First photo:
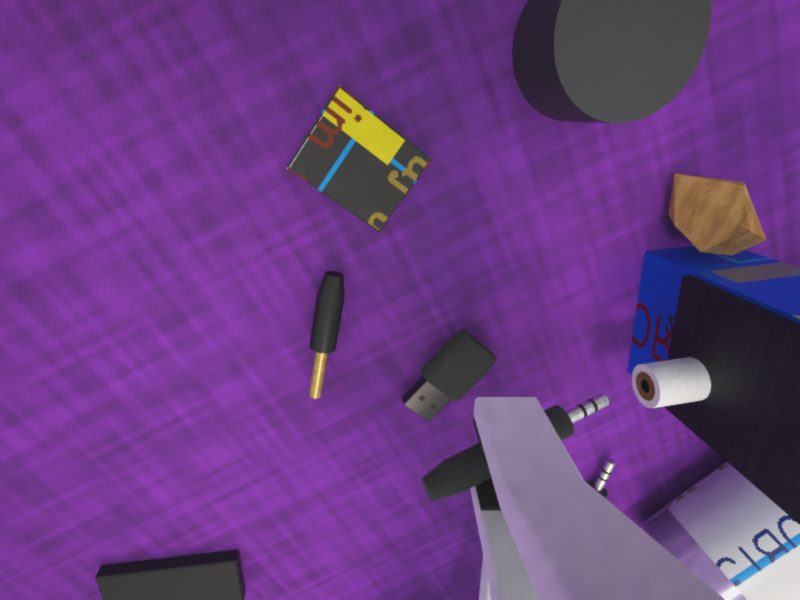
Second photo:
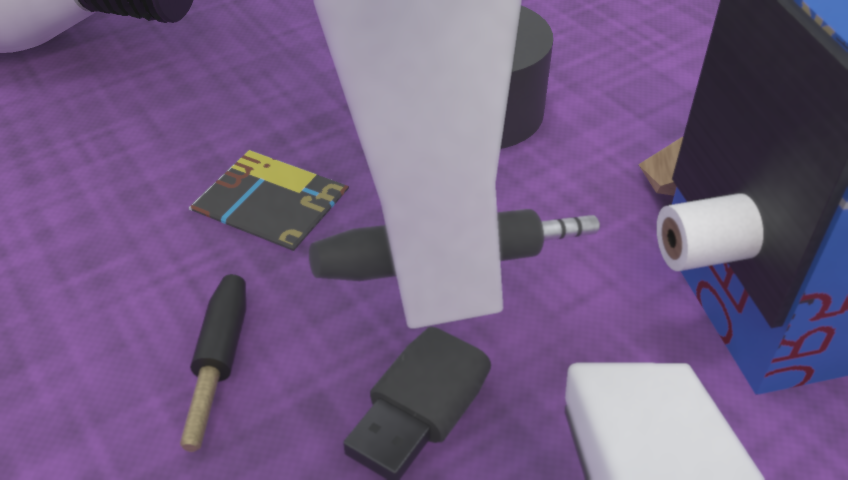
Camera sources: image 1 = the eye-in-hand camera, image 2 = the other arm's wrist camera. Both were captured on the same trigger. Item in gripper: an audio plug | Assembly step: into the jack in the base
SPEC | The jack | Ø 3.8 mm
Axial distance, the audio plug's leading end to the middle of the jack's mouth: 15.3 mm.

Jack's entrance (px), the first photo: (645, 386)
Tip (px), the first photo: (605, 398)
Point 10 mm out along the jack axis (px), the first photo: (612, 391)
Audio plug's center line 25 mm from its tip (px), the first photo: (527, 438)
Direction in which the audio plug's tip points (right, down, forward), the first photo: [0.90, -0.35, 0.24]
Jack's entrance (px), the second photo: (671, 238)
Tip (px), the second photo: (595, 224)
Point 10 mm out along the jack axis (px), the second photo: (622, 247)
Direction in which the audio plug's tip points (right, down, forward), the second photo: [0.90, -0.11, 0.43]
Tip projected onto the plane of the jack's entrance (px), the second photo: (672, 211)
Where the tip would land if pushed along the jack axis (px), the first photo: (658, 390)
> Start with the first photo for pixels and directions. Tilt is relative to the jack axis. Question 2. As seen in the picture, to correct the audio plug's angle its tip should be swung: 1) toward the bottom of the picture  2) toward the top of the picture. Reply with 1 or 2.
1
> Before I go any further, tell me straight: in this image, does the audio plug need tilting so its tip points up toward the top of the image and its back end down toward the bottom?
No
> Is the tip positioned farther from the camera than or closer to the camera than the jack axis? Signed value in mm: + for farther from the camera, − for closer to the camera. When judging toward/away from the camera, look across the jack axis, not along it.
-5.3
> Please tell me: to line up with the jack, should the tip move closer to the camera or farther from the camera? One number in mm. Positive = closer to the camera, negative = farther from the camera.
-5.3
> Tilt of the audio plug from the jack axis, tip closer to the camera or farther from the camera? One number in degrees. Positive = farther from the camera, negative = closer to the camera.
4
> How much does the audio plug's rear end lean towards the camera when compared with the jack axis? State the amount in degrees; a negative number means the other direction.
4
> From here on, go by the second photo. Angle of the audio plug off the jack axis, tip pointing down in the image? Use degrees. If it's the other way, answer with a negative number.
2
